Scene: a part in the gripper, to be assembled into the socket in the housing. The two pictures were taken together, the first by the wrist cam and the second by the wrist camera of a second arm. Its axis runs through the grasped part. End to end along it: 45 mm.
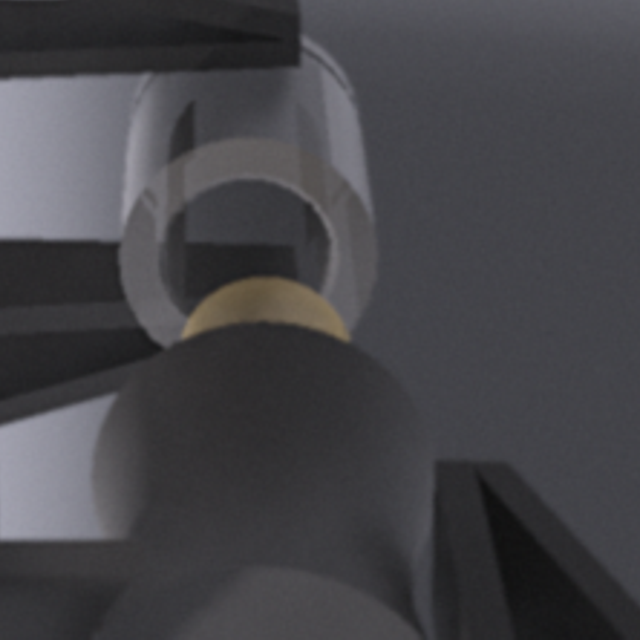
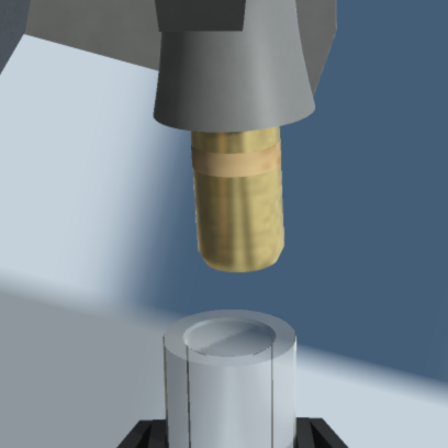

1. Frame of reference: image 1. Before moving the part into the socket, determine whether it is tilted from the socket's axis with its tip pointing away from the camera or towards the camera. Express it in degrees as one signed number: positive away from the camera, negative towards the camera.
2
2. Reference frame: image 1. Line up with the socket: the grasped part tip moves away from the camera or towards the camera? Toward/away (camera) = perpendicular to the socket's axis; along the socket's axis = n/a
Towards
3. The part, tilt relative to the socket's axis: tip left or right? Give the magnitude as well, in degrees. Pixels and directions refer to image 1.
1° right
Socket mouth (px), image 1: [248, 259]
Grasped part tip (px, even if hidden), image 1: [265, 348]
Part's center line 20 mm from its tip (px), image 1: [263, 500]
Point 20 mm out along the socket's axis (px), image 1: [253, 403]
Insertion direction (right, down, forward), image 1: [0.01, -0.26, 0.96]
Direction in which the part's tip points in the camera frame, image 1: [0.03, -0.23, 0.97]
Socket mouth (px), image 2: [229, 336]
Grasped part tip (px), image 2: [241, 257]
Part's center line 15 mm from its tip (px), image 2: [235, 134]
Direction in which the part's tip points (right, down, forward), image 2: [0.06, 0.95, 0.31]
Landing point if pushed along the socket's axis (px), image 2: [242, 332]
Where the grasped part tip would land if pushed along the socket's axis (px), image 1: [262, 282]
